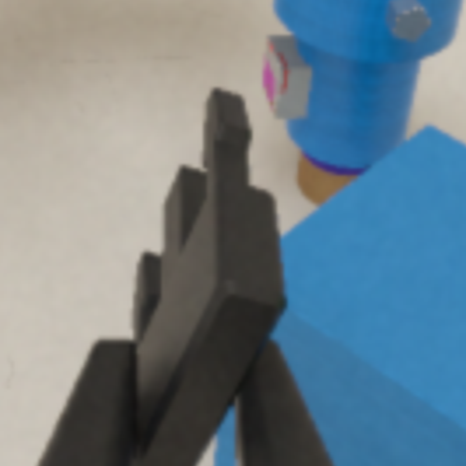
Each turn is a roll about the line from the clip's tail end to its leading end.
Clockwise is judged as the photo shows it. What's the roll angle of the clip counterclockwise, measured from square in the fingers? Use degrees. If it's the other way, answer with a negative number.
-20
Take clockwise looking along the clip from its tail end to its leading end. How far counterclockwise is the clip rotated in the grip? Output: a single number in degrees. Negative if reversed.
-20
